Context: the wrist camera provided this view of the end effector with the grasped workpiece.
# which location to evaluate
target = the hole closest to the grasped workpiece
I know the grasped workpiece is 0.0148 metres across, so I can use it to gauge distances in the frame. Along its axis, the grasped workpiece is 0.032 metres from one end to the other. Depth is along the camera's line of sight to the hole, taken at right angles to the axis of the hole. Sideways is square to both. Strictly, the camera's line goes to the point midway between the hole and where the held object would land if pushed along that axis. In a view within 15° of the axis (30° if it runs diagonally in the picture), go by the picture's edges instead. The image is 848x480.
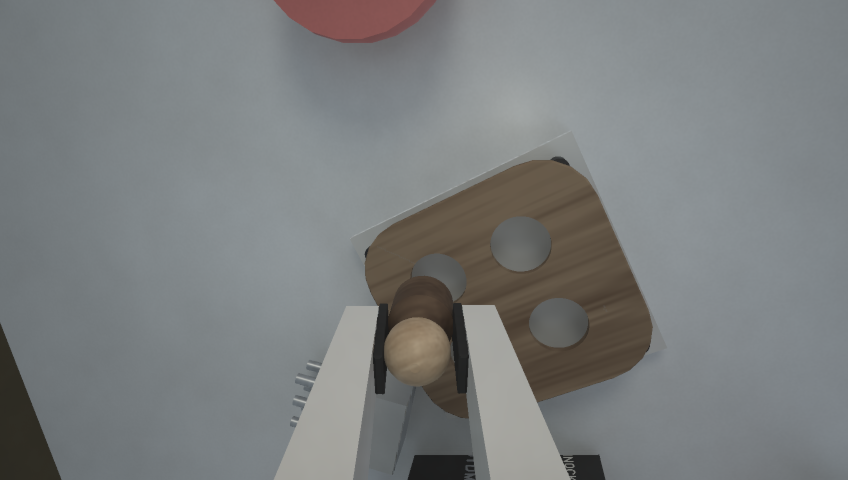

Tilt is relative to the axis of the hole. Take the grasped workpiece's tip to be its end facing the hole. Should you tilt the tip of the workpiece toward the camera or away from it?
toward
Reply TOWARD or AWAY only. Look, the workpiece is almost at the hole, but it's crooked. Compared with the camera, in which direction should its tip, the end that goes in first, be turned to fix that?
TOWARD
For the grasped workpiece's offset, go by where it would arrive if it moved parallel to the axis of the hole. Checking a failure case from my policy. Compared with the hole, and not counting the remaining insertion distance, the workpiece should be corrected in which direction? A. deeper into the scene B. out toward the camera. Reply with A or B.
B
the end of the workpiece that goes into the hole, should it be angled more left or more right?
right
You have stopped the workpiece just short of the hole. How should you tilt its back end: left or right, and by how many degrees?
Left, 6.8°
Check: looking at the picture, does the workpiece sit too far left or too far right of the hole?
Too far left
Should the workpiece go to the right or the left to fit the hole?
It should go to the right.
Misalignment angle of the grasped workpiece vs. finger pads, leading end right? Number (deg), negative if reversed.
+3.3
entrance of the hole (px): [438, 280]
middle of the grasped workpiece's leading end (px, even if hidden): [423, 303]
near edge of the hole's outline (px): [449, 256]
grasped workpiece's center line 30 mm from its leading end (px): [415, 363]
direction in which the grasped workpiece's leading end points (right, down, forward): [0.05, -0.25, 0.97]
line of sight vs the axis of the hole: 22.4 deg
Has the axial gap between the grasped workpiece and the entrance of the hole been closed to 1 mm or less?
no
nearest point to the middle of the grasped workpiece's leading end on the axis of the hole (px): [430, 296]
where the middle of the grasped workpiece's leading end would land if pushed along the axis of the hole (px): [431, 286]
